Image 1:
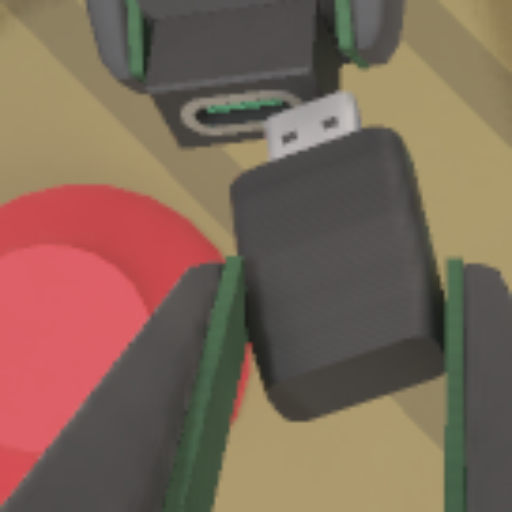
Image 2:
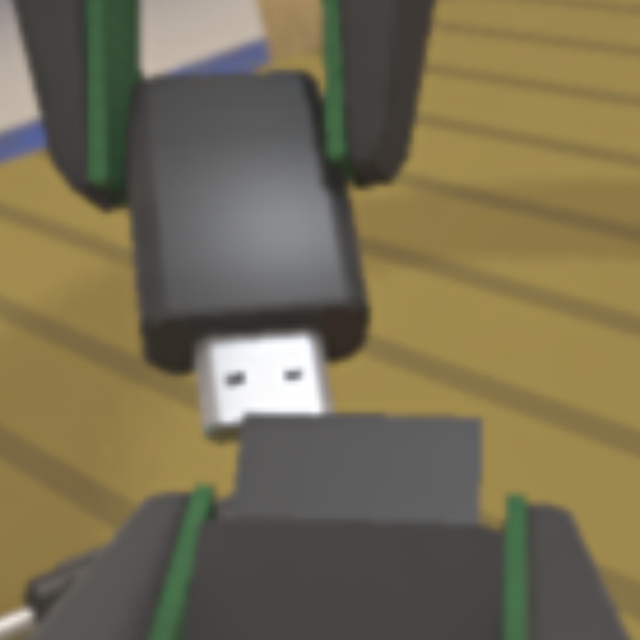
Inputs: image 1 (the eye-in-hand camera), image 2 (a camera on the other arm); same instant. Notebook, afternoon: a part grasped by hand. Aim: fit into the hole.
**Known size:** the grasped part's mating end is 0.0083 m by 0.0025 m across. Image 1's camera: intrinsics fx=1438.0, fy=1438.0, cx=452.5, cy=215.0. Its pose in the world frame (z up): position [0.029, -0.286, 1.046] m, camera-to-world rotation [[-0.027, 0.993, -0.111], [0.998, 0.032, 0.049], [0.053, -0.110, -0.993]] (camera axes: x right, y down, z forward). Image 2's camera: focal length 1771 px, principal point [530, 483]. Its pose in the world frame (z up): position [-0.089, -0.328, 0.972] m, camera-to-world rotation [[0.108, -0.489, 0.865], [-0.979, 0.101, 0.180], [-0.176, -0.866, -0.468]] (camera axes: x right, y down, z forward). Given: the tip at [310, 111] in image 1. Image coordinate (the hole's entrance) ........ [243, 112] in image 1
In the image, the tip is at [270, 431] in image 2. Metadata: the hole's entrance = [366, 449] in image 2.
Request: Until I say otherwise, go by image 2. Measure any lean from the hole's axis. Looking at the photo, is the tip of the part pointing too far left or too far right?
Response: It's pointing too far right.
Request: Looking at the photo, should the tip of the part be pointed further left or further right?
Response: It should be pointed further left.
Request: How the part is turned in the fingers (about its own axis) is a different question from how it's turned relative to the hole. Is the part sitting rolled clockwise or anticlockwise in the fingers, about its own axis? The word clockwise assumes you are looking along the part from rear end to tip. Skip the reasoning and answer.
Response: Anticlockwise
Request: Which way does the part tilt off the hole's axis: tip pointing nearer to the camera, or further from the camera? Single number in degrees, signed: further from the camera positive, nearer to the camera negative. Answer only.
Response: 2
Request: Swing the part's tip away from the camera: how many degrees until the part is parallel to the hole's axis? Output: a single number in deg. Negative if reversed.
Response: -2
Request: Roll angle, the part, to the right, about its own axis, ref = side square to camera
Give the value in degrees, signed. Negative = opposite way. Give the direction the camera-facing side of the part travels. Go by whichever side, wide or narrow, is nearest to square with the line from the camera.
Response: 5
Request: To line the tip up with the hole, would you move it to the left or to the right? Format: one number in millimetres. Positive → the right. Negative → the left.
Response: 6
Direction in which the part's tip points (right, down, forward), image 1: [-0.19, -0.76, 0.62]
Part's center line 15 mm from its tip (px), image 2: [244, 244]
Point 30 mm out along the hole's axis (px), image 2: [392, 104]
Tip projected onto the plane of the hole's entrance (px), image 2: [269, 444]
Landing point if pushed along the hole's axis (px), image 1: [310, 102]
